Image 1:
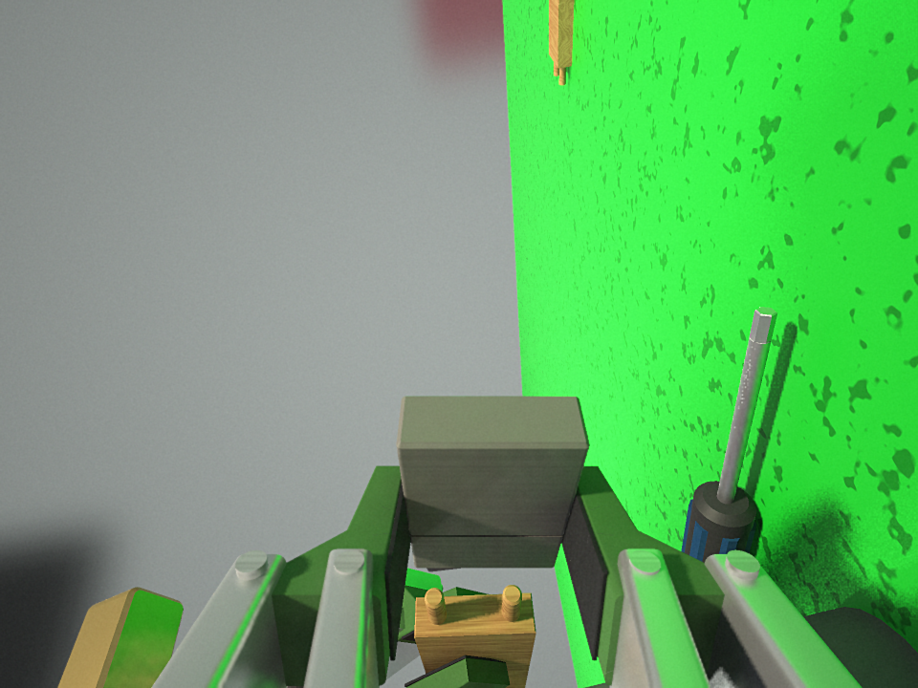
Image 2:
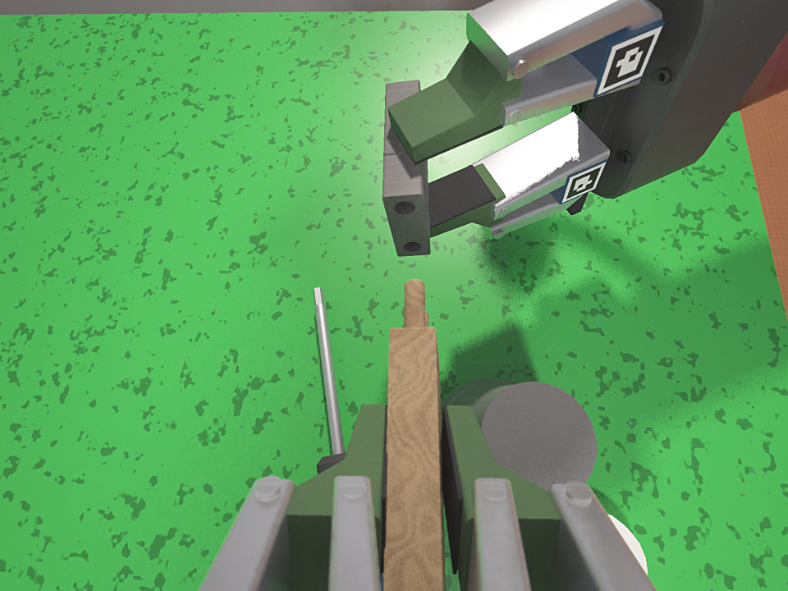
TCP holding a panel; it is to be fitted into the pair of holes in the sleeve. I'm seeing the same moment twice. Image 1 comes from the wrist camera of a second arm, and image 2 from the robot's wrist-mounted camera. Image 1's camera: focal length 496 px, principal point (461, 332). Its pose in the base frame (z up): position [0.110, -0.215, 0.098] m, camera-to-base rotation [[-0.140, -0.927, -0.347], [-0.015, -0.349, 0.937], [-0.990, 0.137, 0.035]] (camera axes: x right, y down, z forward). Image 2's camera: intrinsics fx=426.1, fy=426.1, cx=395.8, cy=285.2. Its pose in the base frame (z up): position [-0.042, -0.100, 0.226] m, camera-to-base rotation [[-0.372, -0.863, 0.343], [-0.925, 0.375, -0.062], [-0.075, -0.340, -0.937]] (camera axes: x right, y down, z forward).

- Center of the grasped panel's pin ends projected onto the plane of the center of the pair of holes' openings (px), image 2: (416, 224)
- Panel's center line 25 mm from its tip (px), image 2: (418, 386)
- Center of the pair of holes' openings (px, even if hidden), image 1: (483, 543)
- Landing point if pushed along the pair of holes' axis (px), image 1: (475, 554)
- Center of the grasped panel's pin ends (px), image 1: (473, 595)
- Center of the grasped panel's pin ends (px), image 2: (417, 298)
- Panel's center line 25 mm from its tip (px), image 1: (475, 625)
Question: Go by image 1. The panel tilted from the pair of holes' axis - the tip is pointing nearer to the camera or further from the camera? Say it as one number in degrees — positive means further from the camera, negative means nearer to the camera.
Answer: -1
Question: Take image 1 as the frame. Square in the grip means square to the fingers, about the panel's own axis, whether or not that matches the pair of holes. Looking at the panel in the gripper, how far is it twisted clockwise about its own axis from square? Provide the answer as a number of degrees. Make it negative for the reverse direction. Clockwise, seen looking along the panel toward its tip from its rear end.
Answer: -7
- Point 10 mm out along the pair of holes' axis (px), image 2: (408, 255)
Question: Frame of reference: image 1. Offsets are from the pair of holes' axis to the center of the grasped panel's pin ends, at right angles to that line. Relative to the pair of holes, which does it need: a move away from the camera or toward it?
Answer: away
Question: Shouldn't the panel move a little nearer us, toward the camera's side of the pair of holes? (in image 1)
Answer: No
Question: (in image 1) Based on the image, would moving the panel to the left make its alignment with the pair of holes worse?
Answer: Yes
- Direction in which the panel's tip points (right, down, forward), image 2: [0.01, -0.91, 0.42]
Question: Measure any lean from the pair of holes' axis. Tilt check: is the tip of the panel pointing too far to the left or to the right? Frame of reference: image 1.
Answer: left
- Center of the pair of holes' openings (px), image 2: (408, 228)
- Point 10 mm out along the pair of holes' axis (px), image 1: (482, 561)
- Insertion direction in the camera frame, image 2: [0.01, -0.89, 0.46]
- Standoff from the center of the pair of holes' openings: 25.9 mm
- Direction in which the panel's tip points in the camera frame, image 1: [-0.04, -0.73, -0.68]
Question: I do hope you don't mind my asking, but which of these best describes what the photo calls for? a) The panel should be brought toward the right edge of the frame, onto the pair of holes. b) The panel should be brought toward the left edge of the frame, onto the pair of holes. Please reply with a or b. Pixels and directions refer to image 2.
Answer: b
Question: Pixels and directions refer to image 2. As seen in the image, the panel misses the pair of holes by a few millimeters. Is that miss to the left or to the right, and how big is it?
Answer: To the right, 2.4 mm
